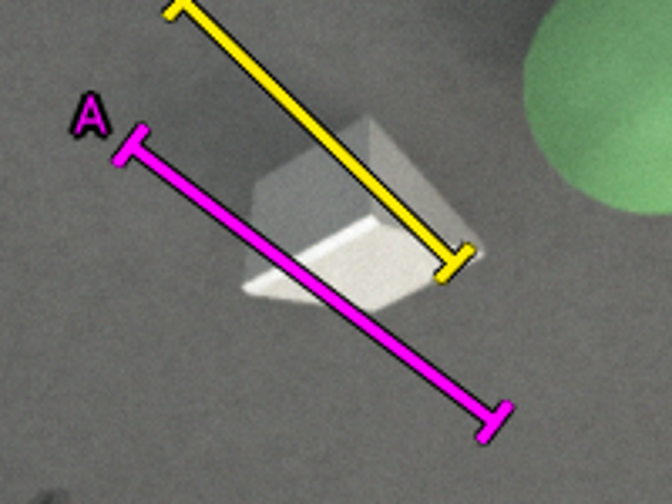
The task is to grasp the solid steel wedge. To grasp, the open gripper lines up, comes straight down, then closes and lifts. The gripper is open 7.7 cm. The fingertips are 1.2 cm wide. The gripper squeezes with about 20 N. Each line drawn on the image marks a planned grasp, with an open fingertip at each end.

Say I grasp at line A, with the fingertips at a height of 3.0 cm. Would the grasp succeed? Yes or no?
No
